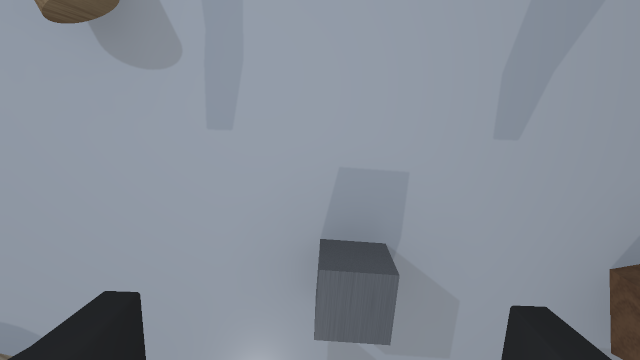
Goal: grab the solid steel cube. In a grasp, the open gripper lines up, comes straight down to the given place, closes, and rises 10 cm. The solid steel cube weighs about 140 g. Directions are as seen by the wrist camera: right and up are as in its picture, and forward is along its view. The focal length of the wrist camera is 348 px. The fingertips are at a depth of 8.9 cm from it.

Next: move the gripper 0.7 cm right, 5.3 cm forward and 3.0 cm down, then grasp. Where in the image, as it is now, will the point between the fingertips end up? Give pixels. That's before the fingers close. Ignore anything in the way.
(339, 352)

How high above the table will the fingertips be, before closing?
0.7 cm

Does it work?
No.

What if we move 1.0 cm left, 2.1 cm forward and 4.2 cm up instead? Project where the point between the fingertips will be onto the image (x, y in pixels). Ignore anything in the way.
(290, 176)

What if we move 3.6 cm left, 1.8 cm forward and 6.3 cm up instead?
(207, 107)

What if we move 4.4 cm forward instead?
(322, 286)

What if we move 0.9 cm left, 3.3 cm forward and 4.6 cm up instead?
(297, 163)

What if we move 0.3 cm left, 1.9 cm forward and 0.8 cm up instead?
(314, 285)
